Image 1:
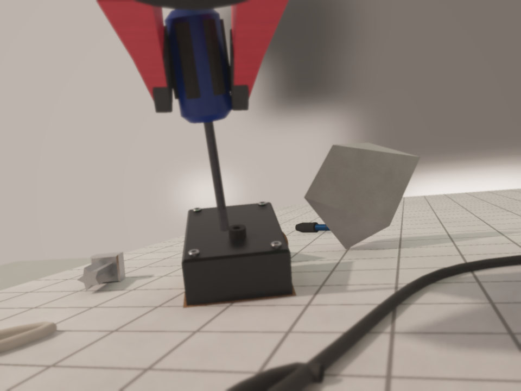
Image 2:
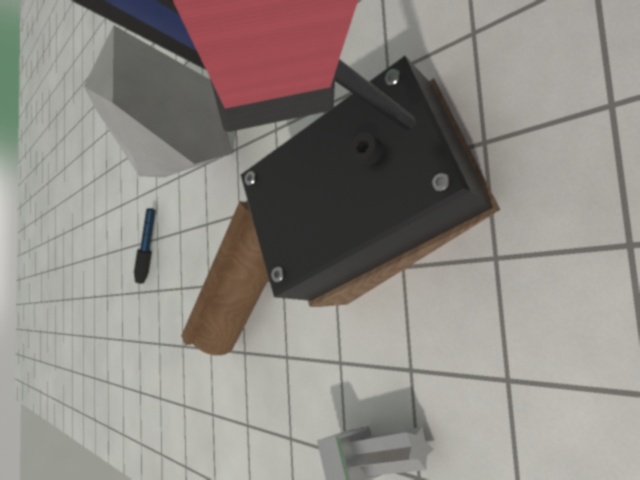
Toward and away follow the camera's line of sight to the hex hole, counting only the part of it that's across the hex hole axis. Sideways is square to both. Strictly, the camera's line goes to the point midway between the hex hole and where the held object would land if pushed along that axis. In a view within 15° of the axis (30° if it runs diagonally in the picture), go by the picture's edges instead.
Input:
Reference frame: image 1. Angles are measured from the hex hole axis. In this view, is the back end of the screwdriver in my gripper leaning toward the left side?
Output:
Yes

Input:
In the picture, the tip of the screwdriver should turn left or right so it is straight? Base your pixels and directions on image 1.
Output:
left

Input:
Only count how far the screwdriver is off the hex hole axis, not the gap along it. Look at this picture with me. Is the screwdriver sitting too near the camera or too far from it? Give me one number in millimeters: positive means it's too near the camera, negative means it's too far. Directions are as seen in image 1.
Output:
+16.6 mm

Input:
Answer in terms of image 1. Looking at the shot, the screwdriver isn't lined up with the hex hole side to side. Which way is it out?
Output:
Left

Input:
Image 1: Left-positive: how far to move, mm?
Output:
-5.5 mm
